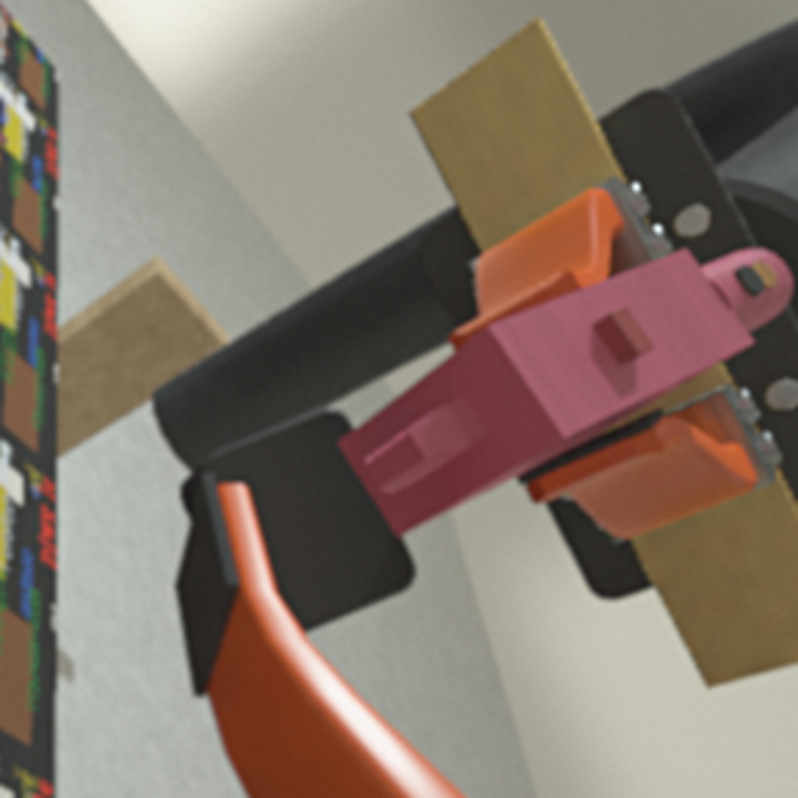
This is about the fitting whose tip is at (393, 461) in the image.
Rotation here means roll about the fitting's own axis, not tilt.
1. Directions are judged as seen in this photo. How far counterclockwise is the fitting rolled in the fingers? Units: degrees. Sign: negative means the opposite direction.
7

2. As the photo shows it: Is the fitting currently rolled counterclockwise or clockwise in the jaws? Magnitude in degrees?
Counterclockwise, 7°

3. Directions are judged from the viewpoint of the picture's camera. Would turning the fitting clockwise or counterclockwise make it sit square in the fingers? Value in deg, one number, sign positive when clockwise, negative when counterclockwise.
7
